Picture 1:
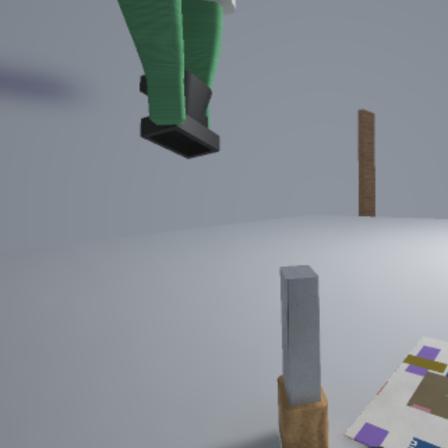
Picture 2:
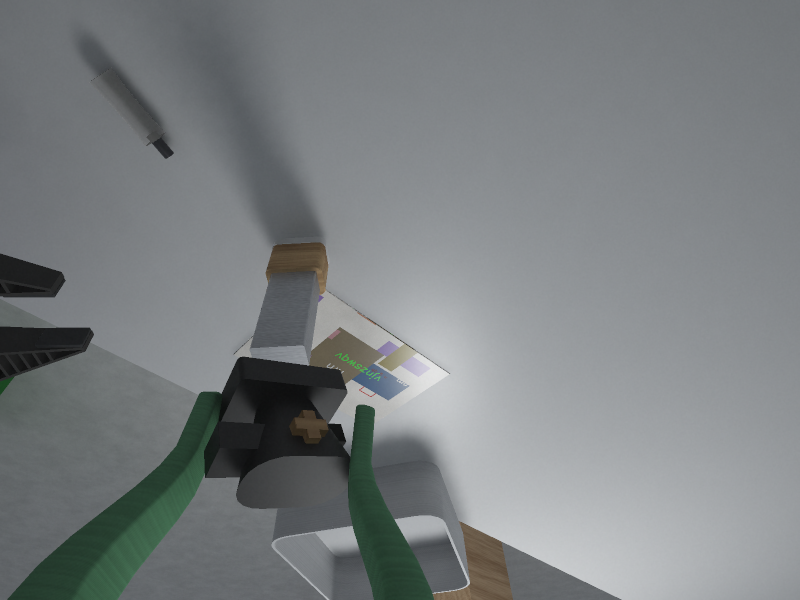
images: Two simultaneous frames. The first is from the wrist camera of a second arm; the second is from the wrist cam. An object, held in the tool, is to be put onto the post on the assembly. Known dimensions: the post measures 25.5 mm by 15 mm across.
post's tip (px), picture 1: (298, 271)
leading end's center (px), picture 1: (182, 144)
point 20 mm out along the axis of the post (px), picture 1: (297, 229)
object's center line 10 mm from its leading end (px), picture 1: (182, 125)
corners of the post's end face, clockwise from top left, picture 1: (279, 266), (308, 264), (319, 276), (285, 279)
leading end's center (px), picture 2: (280, 387)
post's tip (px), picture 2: (279, 357)
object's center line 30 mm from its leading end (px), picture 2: (298, 476)
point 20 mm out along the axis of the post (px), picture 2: (272, 391)
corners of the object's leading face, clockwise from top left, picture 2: (238, 355), (342, 369), (314, 414), (214, 407)
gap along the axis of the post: 62.1 mm
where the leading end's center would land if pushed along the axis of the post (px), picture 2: (304, 265)
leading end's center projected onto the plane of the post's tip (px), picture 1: (188, 269)
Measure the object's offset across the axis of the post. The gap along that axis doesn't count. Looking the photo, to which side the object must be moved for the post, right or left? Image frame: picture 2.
Left
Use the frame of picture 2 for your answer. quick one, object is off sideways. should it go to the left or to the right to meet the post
to the left
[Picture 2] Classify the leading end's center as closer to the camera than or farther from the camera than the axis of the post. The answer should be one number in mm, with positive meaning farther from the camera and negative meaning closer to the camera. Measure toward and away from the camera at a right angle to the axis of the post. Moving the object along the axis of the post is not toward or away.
-56.0
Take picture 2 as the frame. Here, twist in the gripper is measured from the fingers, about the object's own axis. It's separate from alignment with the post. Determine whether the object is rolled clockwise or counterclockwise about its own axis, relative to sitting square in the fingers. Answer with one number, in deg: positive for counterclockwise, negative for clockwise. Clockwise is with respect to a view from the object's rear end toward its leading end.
-23
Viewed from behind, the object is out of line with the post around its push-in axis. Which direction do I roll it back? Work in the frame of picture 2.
Counterclockwise
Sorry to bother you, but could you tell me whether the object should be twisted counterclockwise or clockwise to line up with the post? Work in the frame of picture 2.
Counterclockwise
